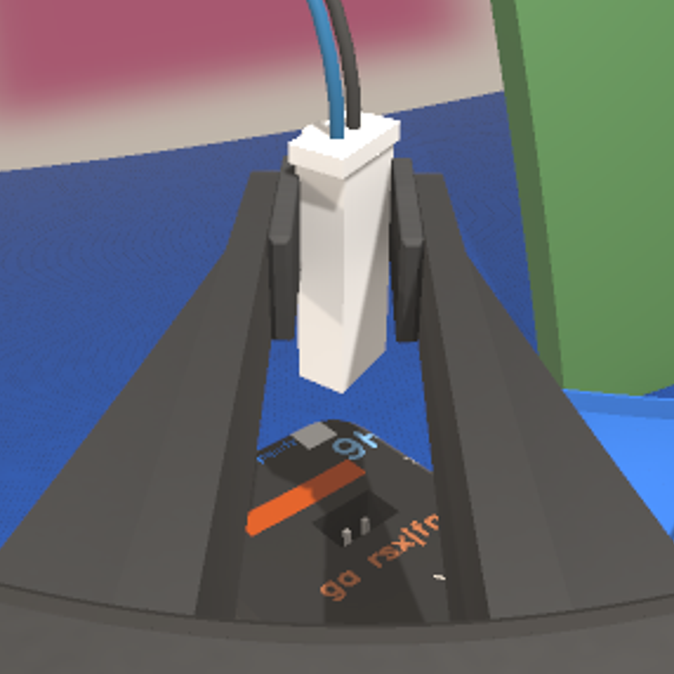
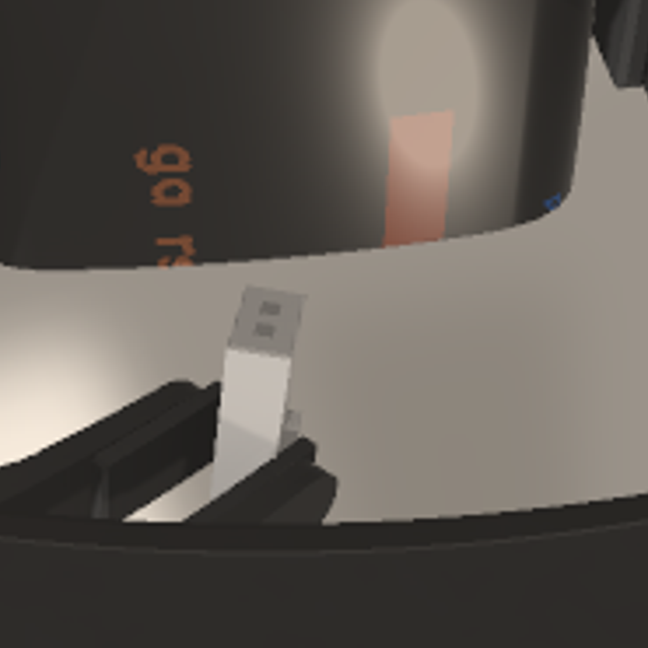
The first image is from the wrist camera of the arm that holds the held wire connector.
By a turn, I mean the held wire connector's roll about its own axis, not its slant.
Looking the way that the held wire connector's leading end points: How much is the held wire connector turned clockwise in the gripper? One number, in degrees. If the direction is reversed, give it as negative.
32

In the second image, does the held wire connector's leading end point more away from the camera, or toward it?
Toward

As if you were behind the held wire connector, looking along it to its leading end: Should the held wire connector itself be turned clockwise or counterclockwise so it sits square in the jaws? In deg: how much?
Counterclockwise, 32 degrees

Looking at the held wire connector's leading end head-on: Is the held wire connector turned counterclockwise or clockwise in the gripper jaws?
Counterclockwise
